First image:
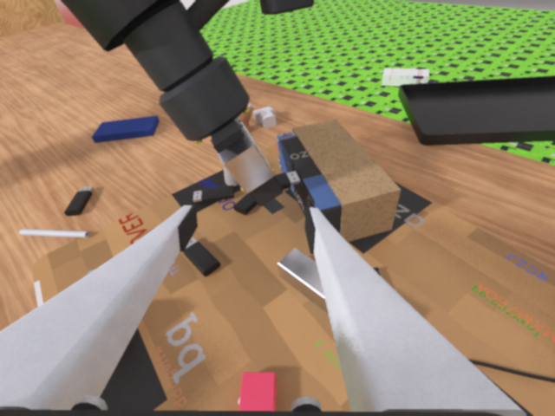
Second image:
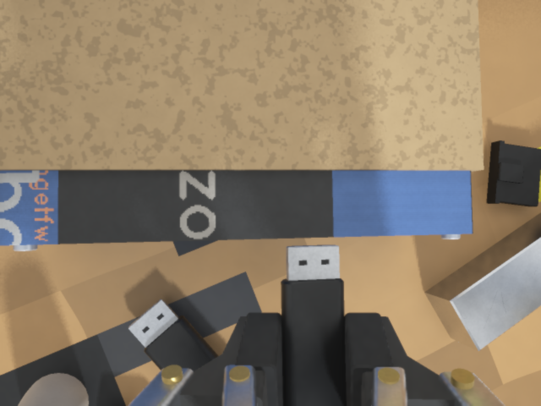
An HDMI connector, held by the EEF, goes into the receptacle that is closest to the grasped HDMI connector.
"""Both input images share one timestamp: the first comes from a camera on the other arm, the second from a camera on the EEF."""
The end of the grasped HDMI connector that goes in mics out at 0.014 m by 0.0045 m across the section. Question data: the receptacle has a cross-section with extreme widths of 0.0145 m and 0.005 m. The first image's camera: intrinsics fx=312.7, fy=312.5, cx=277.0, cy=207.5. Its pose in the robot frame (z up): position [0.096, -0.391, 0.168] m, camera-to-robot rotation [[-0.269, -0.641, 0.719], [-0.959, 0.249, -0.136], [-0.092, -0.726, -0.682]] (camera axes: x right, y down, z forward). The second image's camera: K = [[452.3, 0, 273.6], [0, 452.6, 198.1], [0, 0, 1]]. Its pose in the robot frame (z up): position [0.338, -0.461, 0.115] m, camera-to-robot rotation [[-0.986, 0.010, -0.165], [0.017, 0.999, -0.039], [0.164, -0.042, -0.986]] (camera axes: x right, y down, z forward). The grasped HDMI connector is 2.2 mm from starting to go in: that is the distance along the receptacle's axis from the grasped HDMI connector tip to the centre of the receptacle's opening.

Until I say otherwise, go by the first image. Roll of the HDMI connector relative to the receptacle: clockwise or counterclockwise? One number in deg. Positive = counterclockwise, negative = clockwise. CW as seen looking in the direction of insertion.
-2
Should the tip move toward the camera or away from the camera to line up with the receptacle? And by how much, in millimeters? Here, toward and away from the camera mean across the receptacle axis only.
10 mm away
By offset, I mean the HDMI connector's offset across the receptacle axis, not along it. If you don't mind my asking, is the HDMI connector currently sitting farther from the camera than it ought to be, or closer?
closer
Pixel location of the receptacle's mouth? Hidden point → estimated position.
(299,181)
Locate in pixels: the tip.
(298,177)
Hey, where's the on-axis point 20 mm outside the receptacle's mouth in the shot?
(278,186)
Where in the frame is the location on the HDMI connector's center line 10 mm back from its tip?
(287,180)
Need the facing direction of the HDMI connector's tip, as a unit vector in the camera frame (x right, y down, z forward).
[0.96, -0.25, 0.14]
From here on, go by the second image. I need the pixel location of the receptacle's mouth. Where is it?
(286,236)
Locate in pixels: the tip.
(311,245)
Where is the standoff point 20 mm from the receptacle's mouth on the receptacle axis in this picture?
(288,306)
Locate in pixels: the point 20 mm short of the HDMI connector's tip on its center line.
(313,320)
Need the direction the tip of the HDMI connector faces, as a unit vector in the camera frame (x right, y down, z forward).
[-0.02, -1.00, 0.04]
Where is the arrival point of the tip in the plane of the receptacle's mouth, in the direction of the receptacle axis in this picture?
(311,237)
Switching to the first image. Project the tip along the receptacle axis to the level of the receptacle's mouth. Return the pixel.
(300,176)
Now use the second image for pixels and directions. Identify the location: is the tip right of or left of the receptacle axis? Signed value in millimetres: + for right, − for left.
7
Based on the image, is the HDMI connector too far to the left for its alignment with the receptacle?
No
